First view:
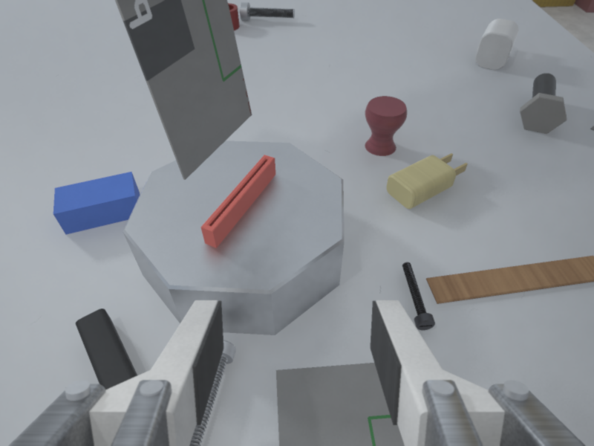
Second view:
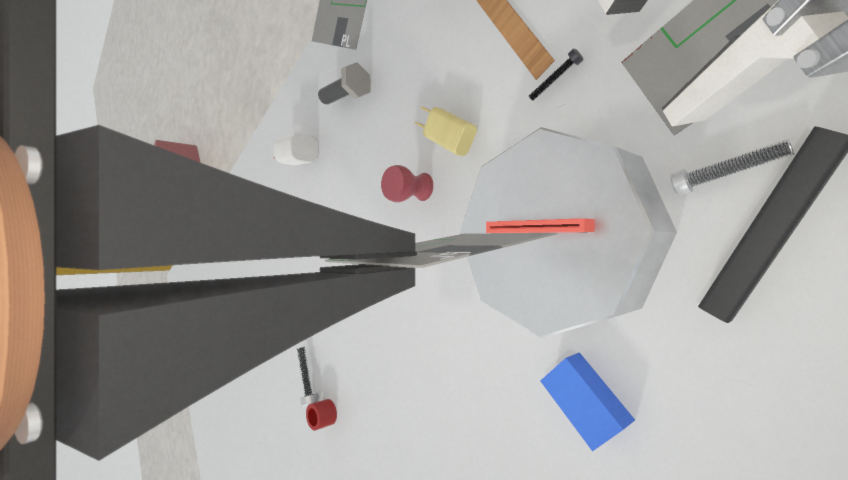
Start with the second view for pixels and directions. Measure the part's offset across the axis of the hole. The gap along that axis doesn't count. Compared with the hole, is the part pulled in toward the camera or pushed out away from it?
Pulled in
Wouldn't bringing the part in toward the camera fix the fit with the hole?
No
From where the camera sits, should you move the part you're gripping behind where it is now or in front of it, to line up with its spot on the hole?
Behind
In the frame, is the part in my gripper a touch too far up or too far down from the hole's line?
down
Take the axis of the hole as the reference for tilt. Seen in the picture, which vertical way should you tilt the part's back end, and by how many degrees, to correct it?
Up, 8°
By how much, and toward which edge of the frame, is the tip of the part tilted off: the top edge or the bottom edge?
8° toward the top edge
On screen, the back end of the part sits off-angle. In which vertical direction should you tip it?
Up
